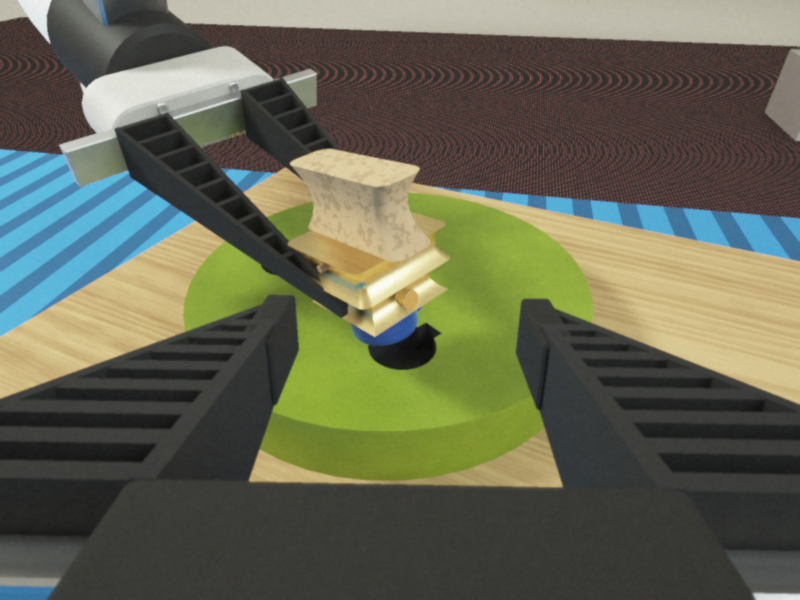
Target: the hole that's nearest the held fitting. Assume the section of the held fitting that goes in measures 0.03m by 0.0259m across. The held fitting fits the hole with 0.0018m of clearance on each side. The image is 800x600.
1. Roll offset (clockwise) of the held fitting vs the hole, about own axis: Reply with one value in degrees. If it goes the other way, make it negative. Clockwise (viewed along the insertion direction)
-1

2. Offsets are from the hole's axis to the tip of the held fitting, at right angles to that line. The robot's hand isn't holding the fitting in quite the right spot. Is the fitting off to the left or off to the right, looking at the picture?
It's off to the left.

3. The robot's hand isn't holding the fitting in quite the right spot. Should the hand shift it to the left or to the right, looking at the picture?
It should shift it to the right.

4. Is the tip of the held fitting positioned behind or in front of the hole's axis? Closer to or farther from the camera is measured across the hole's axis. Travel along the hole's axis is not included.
In front

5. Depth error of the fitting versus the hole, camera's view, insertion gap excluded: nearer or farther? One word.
nearer

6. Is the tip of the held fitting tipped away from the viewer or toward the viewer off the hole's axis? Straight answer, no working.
Toward

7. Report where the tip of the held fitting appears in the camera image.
[385, 326]

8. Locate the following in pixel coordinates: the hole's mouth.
[402, 346]

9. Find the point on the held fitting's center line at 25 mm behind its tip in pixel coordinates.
[373, 270]

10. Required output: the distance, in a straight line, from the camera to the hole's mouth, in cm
22.9 cm

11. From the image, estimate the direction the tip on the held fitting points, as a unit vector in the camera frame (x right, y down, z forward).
[0.17, 0.83, 0.54]

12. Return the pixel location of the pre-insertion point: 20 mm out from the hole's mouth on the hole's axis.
[402, 309]

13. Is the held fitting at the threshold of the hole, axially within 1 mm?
No

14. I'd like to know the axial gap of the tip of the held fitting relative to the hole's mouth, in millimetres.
20.6

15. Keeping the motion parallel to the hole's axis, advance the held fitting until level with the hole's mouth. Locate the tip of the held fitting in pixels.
[386, 364]
